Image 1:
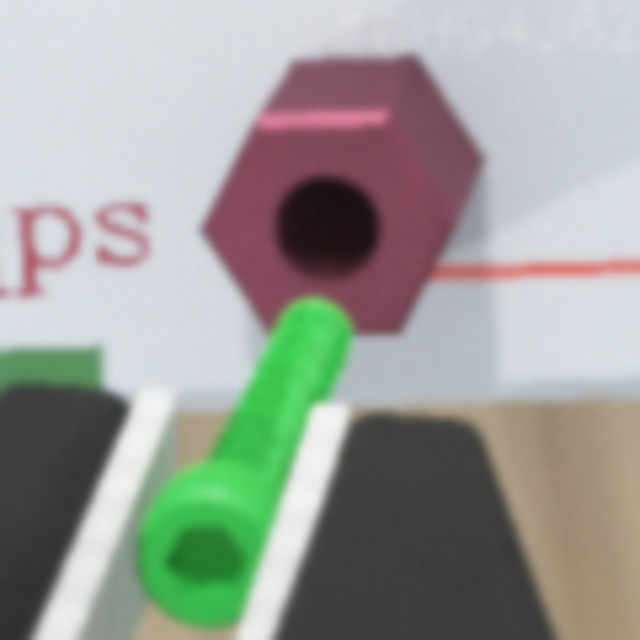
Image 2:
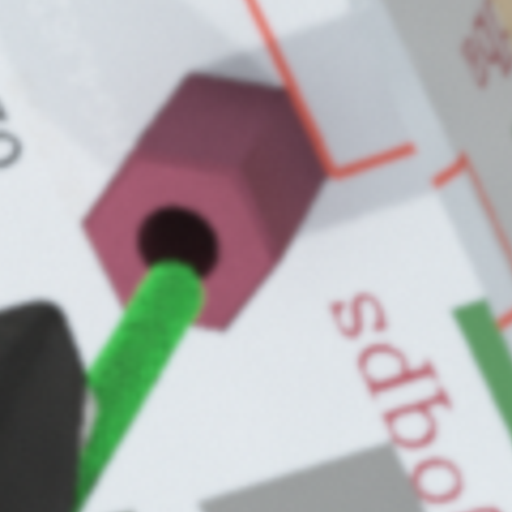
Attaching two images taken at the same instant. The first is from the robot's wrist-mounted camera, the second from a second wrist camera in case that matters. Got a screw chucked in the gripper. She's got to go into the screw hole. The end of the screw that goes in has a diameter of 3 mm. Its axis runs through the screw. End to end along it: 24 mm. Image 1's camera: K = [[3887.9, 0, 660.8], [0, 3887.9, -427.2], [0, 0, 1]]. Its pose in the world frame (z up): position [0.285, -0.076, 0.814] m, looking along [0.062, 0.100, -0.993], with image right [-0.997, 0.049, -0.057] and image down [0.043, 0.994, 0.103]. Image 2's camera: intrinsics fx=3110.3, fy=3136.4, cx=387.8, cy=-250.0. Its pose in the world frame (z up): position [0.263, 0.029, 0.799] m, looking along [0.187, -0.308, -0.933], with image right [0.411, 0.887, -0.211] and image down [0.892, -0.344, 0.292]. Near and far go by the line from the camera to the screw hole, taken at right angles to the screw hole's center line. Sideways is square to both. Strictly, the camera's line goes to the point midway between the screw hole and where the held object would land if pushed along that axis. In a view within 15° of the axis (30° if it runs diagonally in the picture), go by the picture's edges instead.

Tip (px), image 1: [314, 337]
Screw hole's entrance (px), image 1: [327, 228]
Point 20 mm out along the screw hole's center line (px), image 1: [244, 385]
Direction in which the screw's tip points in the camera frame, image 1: [0.06, -0.10, 0.99]
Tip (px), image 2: [174, 291]
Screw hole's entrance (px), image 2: [178, 245]
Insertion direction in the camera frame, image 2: [0.21, -0.29, 0.93]
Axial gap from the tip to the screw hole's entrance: 7 mm
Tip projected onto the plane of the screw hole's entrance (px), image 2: [214, 224]
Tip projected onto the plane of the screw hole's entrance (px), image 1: [341, 283]
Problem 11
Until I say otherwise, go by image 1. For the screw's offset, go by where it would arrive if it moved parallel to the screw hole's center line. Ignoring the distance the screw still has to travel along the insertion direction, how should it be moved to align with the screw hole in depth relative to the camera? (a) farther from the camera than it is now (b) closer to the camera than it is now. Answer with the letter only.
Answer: b
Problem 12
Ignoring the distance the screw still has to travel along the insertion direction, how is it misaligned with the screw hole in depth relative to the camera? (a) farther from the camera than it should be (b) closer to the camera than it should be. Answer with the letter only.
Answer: a
